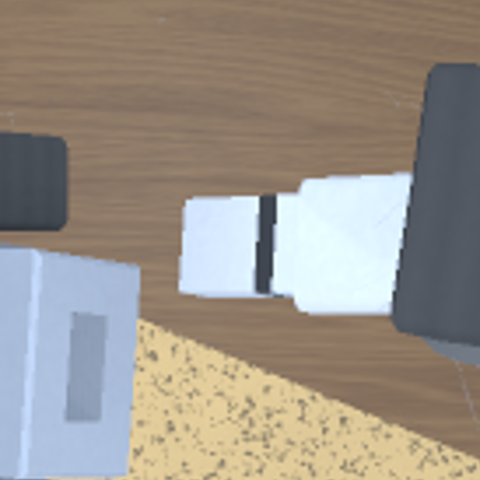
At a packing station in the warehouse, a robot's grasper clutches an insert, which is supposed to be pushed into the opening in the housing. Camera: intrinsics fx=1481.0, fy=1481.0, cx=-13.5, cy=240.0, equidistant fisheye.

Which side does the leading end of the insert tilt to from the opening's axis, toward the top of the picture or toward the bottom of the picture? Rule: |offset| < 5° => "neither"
neither

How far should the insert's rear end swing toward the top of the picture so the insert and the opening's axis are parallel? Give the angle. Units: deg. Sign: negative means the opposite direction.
-1

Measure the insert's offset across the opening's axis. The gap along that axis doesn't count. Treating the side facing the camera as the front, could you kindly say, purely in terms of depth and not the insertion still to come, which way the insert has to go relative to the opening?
Toward the front

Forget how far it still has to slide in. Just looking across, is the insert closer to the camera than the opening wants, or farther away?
farther away

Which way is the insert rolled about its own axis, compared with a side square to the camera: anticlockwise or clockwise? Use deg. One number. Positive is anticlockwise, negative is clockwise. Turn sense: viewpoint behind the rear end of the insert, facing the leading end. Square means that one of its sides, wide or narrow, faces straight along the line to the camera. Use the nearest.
-9
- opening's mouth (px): [86, 368]
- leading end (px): [194, 248]
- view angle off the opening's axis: 51°
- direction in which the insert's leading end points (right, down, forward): [-0.72, 0.02, 0.69]
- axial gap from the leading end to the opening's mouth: 0.2 mm
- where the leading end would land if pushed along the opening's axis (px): [192, 248]
